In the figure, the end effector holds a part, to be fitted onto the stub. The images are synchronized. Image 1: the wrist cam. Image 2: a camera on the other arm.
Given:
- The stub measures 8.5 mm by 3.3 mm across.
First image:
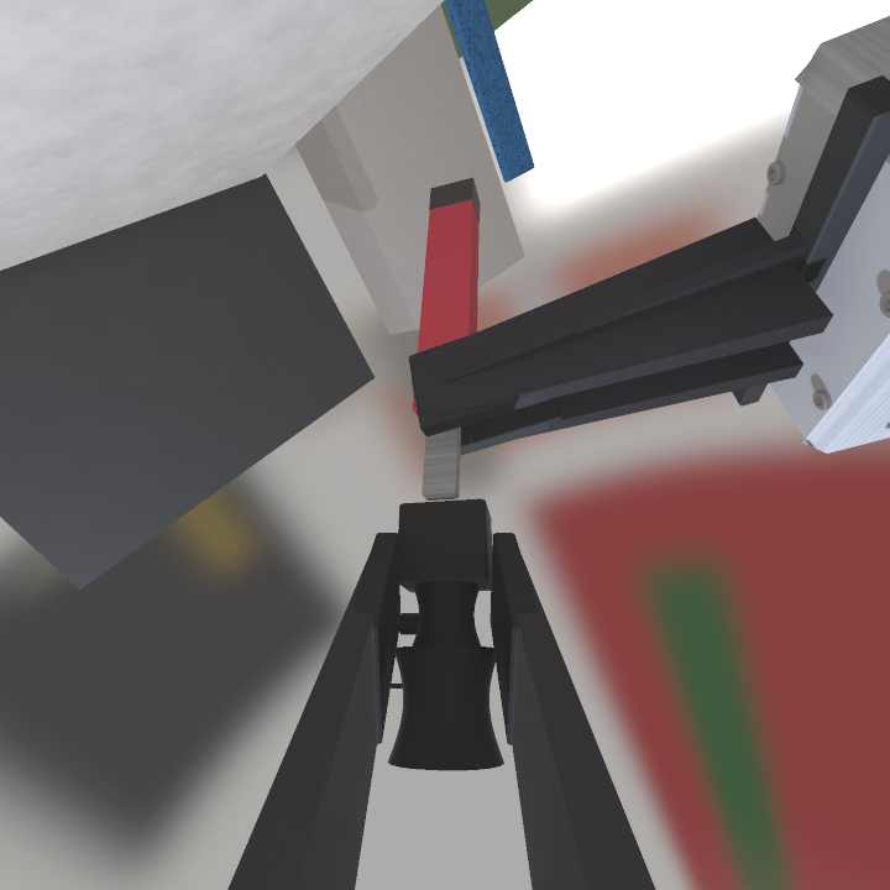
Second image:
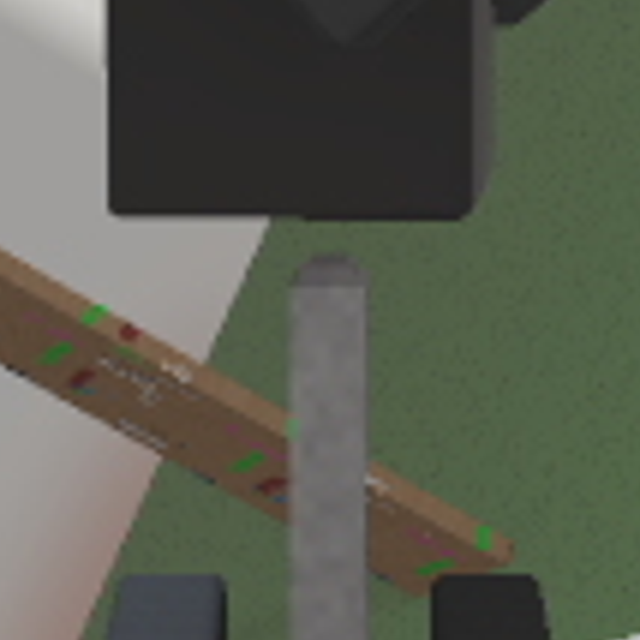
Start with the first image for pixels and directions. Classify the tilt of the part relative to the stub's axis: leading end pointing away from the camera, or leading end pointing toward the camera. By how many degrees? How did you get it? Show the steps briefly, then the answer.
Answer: Leading end at (446, 511)
50 mm back along its center line: (446, 757)
If it were straight, that would be at (436, 757)
The difference has a component of 0.2 px toward the camera
At about 0.76 px/mm, that's 0.2 / 0.76 = 0.3 mm
Its tail end leans asin(0.3 / 50) = 0° that way
So: 0°
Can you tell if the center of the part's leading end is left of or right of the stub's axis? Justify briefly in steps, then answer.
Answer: Leading end at (446, 511), stub at (440, 498)
Gap along the axis ≈ 3.0 mm
Pushed straight on, it lands at (447, 499)
Its miss has a component of 7.3 px right
Scale that way ≈ 4.09 px/mm
Offset = 7.3 / 4.09 = 1.8 mm
So: Right
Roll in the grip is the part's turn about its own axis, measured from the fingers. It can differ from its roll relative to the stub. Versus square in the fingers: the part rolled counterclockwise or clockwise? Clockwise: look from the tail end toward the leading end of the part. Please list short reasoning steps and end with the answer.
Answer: Across its leading end, its midline runs from (406, 513) to (488, 508)
Square in the fingers, that would run from (405, 510) to (488, 511)
So it's rolled about 10° counterclockwise
So: Counterclockwise
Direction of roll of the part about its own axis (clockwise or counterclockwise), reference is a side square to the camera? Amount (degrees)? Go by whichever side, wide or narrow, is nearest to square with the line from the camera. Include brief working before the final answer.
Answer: Across its leading end, its midline runs from (406, 513) to (488, 508)
Square to the camera, that would run from (405, 510) to (488, 511)
So it's rolled about 10° counterclockwise
So: Counterclockwise, 10°
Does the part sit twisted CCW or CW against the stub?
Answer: It sits twisted 6° CW.
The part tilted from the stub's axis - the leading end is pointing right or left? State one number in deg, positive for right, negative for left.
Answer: -2
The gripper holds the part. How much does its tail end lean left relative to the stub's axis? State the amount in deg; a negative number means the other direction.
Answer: -2
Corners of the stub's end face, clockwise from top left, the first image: (425, 498), (452, 496), (454, 499), (427, 500)
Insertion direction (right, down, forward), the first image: [0.04, -0.89, 0.44]
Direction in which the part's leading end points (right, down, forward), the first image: [0.01, -0.89, 0.45]
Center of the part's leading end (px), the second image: (315, 194)
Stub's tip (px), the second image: (328, 259)
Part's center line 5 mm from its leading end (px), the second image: (314, 81)
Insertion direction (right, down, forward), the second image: [0.00, 1.00, 0.02]
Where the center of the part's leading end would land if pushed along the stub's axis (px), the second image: (315, 263)
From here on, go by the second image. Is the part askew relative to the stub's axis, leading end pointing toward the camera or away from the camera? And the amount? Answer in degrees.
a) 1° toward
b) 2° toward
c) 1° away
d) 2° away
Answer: d
